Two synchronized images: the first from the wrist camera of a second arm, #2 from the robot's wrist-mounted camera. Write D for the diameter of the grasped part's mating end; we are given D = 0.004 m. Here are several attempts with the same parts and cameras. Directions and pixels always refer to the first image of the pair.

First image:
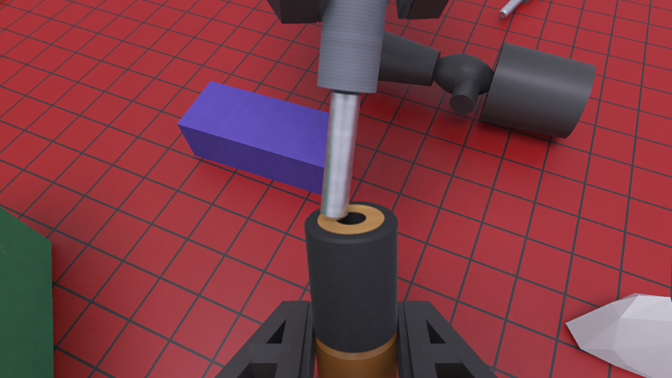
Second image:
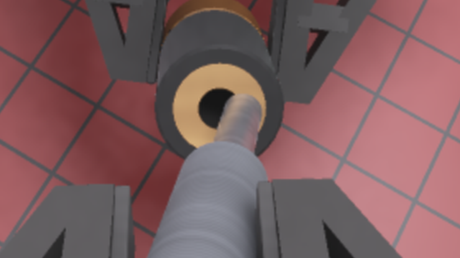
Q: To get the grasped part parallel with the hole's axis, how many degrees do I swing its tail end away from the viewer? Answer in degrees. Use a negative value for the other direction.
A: -4
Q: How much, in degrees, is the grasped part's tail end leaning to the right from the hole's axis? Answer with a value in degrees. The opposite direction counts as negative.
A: 9
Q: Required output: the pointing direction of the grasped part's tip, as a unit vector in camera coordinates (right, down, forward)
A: [-0.11, 0.94, 0.32]

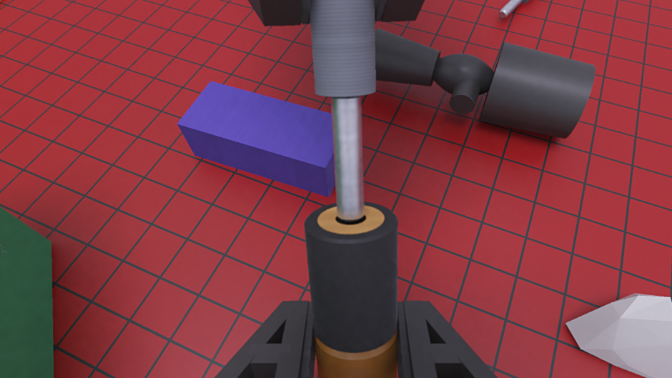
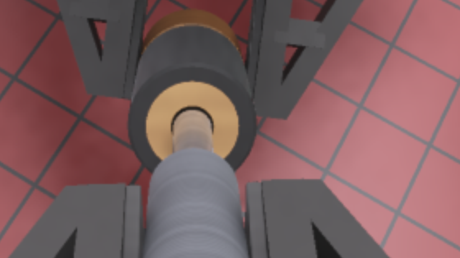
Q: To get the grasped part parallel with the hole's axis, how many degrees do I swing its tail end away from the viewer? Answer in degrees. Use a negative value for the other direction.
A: 0
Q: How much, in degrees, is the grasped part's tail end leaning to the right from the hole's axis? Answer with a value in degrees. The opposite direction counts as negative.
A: 0
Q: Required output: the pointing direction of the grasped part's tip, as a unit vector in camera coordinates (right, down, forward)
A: [0.03, 0.92, 0.40]

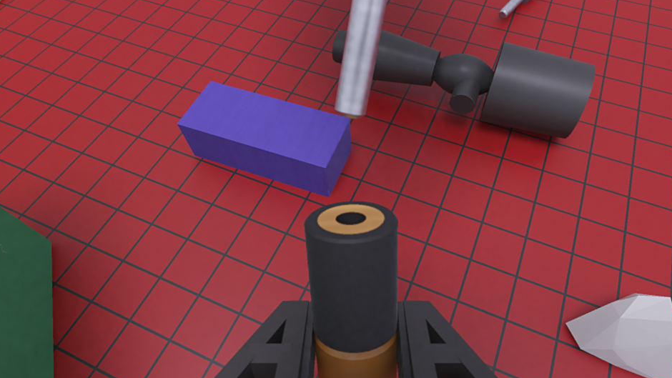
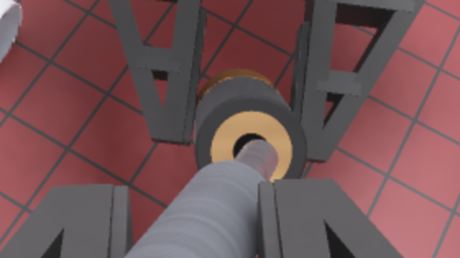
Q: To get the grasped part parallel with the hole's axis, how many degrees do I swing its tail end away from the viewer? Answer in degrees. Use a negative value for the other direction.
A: -3
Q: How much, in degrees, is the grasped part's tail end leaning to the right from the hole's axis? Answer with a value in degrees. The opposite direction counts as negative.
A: 12
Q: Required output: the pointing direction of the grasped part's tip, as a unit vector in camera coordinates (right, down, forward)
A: [-0.18, 0.93, 0.33]

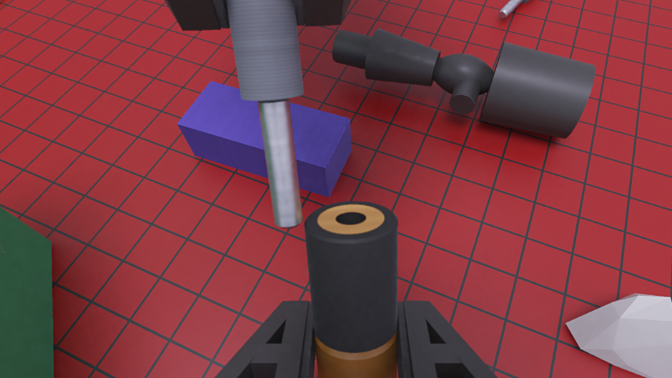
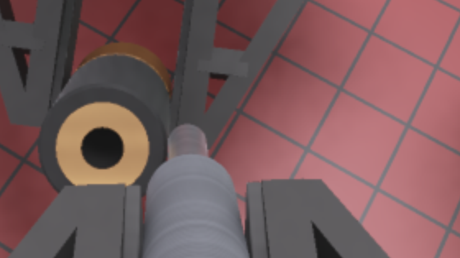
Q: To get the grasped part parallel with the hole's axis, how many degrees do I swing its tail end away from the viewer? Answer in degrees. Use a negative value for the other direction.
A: -1
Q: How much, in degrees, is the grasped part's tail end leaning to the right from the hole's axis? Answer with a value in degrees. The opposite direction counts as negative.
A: -1
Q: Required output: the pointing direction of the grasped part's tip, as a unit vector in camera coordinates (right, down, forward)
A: [0.05, 0.92, 0.38]

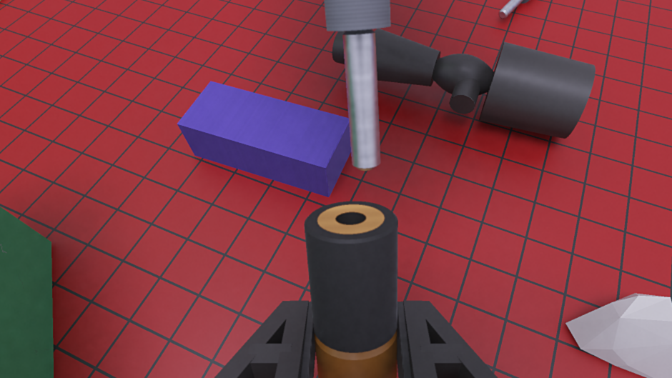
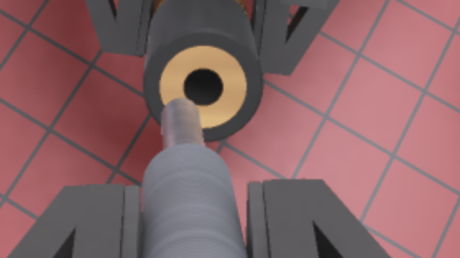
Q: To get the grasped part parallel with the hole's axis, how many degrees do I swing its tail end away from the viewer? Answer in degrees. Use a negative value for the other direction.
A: 2
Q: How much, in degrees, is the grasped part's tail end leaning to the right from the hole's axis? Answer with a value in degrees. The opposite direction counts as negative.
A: -2
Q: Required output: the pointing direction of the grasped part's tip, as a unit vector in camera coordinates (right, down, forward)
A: [0.06, 0.90, 0.43]
